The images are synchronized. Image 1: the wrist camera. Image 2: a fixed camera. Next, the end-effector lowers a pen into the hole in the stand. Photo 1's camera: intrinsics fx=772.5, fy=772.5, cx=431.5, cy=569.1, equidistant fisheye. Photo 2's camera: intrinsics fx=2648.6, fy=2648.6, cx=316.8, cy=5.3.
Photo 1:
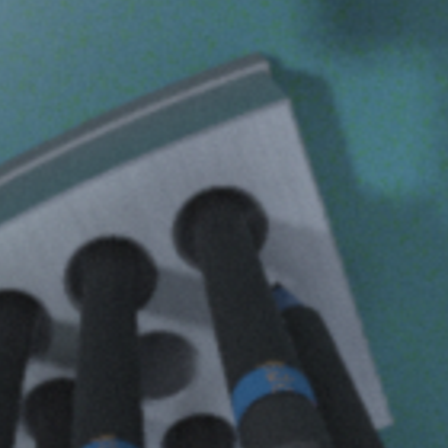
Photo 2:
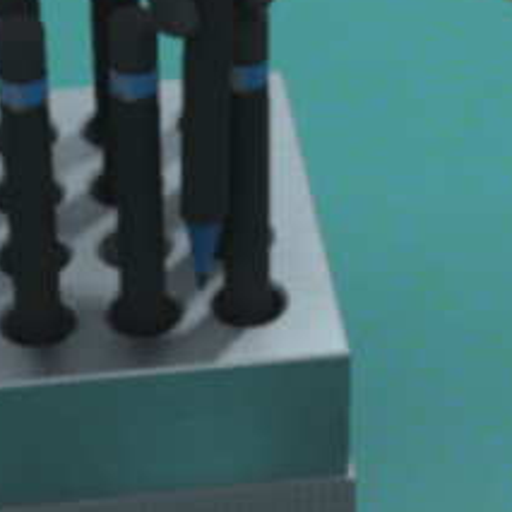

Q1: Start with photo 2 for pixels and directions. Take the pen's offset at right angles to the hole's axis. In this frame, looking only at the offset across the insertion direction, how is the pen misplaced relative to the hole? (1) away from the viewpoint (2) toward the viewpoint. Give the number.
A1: 2

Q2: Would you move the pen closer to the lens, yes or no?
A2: No

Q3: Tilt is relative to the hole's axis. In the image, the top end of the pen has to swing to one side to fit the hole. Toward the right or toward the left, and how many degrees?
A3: Toward the left, 2.0°

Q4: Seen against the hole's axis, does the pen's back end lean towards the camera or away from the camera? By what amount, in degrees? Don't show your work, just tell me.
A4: 0.4° away

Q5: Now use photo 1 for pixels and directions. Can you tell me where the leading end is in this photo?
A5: (276, 283)

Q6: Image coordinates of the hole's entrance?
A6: (157, 368)

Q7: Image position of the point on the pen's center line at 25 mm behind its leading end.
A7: (298, 338)

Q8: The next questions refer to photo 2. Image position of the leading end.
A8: (201, 289)

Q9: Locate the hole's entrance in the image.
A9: (134, 245)

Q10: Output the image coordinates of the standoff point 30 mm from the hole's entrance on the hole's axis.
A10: (130, 146)

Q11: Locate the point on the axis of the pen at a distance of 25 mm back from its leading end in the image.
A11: (203, 203)

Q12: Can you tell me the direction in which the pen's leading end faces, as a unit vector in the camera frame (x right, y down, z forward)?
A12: [-0.04, 0.84, 0.54]

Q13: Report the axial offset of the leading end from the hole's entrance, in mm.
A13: 10

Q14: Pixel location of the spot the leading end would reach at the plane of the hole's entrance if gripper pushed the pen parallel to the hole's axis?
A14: (202, 323)

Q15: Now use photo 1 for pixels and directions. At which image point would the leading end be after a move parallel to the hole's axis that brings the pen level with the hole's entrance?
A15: (268, 264)
